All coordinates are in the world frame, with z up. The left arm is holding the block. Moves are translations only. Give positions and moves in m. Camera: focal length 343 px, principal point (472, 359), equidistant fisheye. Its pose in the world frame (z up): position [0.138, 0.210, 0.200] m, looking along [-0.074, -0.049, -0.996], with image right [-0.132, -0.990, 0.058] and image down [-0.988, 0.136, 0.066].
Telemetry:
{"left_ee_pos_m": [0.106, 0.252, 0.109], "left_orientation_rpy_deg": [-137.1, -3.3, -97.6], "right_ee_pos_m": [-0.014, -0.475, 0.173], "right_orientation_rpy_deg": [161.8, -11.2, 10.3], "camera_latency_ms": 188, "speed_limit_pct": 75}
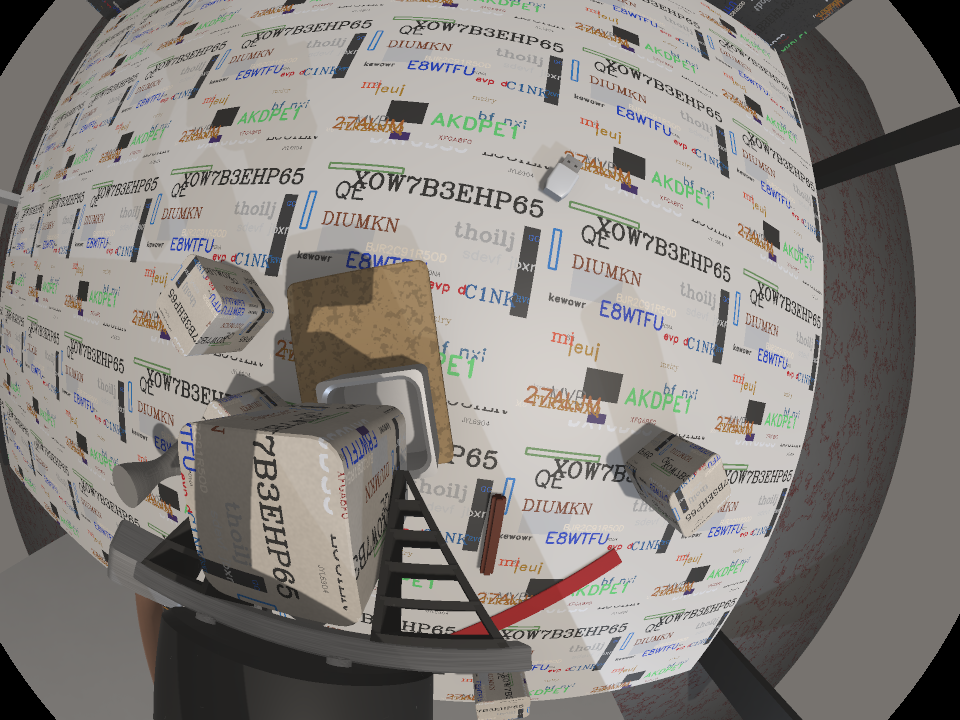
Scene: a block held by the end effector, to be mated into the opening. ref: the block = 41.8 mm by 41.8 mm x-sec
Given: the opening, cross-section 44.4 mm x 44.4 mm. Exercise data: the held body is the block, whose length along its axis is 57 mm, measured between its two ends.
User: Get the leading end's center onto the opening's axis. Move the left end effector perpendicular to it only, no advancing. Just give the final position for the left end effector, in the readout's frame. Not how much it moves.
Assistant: [0.106, 0.252, 0.109]
